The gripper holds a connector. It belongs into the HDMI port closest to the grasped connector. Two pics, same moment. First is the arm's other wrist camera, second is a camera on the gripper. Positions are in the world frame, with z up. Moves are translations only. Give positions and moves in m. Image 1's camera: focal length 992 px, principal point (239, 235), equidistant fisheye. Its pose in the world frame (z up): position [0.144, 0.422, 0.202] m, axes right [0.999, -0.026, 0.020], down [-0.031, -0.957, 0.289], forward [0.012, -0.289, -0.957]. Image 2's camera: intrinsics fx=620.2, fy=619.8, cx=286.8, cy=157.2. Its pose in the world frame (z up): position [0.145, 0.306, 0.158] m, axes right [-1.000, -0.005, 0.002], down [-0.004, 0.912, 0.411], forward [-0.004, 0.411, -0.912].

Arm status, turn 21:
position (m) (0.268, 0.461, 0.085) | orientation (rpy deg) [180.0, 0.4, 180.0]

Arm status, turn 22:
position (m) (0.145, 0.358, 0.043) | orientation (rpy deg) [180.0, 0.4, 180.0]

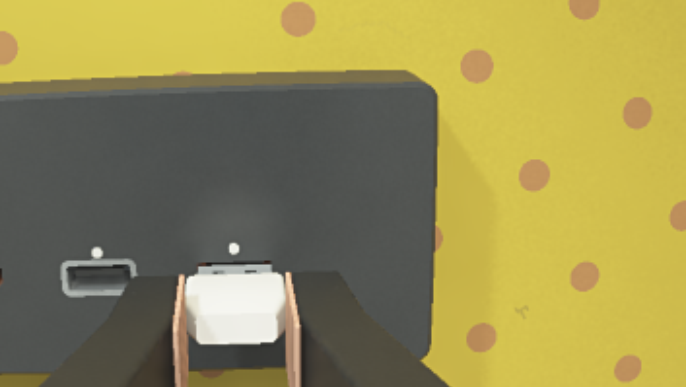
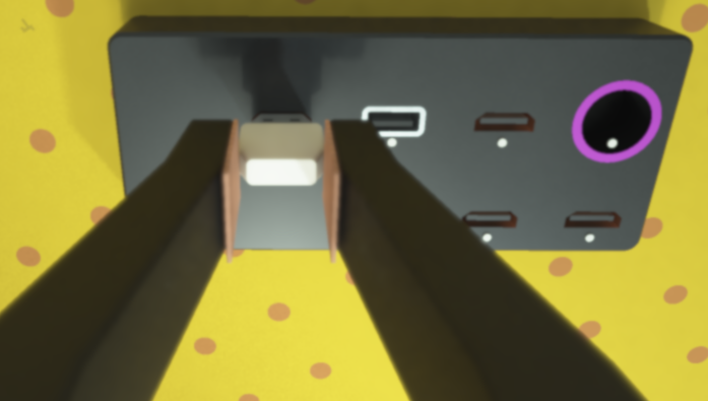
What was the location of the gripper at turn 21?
(0.268, 0.461, 0.085)

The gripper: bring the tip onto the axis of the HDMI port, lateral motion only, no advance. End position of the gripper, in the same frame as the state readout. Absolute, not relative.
(0.145, 0.358, 0.043)

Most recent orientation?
[180.0, 0.4, 180.0]

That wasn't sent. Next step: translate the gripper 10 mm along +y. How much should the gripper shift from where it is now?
(0.000, 0.010, 0.000)
